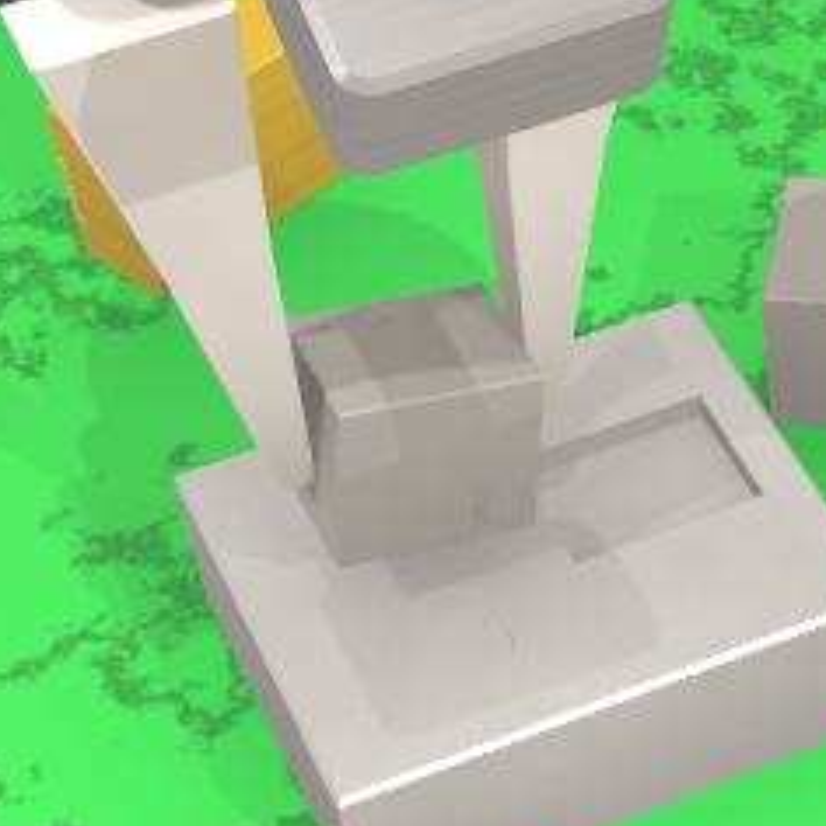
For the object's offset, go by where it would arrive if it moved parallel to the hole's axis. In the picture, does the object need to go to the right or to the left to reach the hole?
It needs to go to the right.
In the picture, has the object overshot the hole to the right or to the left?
It has overshot to the left.
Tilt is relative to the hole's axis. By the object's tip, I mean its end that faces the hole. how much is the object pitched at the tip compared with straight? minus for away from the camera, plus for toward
+5°
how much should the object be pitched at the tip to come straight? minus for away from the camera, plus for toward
-5°
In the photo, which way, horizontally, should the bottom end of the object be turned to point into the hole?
Right
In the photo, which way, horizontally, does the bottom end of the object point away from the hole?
Left
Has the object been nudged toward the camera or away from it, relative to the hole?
Toward it
